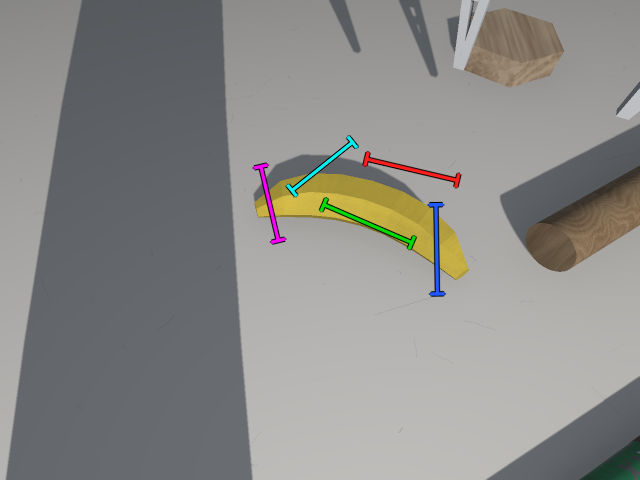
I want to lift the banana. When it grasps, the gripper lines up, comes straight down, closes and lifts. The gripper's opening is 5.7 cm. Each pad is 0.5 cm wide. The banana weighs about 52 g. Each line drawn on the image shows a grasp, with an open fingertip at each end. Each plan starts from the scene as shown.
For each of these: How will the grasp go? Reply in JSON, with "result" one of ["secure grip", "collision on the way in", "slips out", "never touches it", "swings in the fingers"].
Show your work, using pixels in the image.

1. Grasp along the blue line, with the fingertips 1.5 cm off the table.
Open fingertips: [437, 293] and [435, 204]
Way in: clear.
The fingers overlap it by 0.8 cm from their tips.
They meet a corner or a slope.
That's too steep for friction to hold.
Answer: {"result": "slips out"}

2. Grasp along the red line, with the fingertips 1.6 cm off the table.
Open fingertips: [366, 159] and [457, 180]
Way in: clear.
Between the pads: nothing. They close 1.8 cm to the side of it.
Answer: {"result": "never touches it"}
